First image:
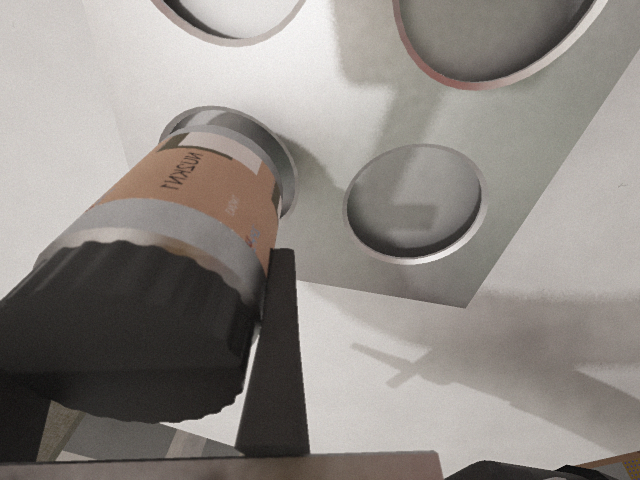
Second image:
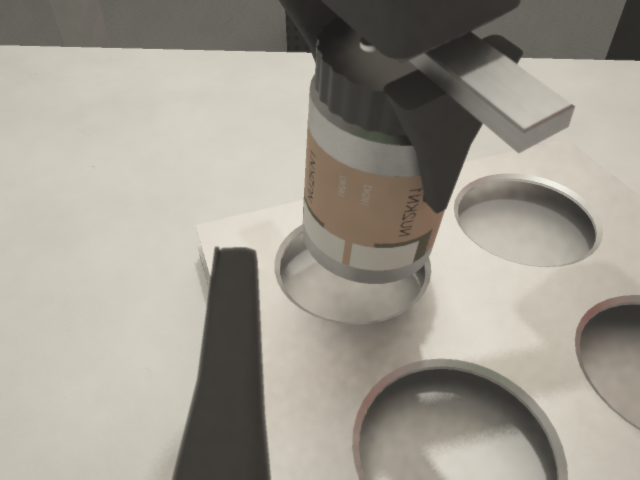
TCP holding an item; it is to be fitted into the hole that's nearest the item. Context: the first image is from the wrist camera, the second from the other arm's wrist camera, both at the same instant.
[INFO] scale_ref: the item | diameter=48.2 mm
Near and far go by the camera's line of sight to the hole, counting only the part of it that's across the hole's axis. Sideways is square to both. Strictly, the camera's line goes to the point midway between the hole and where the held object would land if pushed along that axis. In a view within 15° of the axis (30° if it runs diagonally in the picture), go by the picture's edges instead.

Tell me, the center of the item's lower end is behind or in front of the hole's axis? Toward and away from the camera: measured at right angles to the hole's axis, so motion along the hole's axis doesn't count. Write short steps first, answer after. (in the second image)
The second image: leading end at (367, 235), hole at (352, 262)
The first image: leading end at (220, 187), hole at (228, 180)
Let g be the gap along the axis, d the offset away from the second image's camera, and s the offset to the right in the second image
s ≈ 5.0 mm
In the second image it looks 10.3 mm out along the axis: 0.7 g + 0.71 d - 0.01 s = 10.3
In the first image it looks -1.2 mm across the axis (right is positive): -0.99 d - 0.11 s = -1.2
Solving: g = 14.1 mm, d = 0.7 mm
Answer: behind
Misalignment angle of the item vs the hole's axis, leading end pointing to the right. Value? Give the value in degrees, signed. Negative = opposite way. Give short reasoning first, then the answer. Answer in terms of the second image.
Leading end at (367, 235)
50 mm back along its center line: (387, 124)
If it were straight, that would be at (375, 116)
The difference has a component of 12.6 px to the right
At about 3.29 px/mm, that's 12.6 / 3.29 = 3.8 mm
Its tail end leans asin(3.8 / 50) = 4° that way, so its leading end points to the left
Answer: -4
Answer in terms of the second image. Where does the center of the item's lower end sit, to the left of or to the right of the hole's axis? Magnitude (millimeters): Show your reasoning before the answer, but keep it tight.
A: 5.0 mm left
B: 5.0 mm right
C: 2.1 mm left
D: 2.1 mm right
Leading end at (367, 235), hole at (352, 262)
Gap along the axis ≈ 14.1 mm
Pushed straight in, it lands at (365, 262)
Its miss has a component of 12.9 px to the right
Scale that way ≈ 2.58 px/mm
Offset = 12.9 / 2.58 = 5.0 mm
Answer: B
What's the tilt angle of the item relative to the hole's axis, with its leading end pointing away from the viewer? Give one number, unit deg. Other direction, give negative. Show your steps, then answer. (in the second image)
Leading end at (367, 235)
50 mm back along its center line: (387, 124)
If it were straight, that would be at (375, 116)
The difference has a component of 7.2 px toward the viewer
At about 1.71 px/mm, that's 7.2 / 1.71 = 4.2 mm
Its tail end leans asin(4.2 / 50) = 5° that way, so its leading end points away from the viewer
Answer: 5
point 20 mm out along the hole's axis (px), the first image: (211, 205)
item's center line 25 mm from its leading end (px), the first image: (200, 224)
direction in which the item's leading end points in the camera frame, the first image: [-0.02, -0.61, 0.79]
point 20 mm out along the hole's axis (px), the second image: (354, 223)
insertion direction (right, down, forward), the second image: [0.01, 0.73, 0.68]
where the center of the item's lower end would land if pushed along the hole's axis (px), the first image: (231, 171)
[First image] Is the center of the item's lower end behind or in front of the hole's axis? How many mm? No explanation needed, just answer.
4.9 mm in front
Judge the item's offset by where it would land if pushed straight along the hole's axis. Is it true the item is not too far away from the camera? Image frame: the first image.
Yes
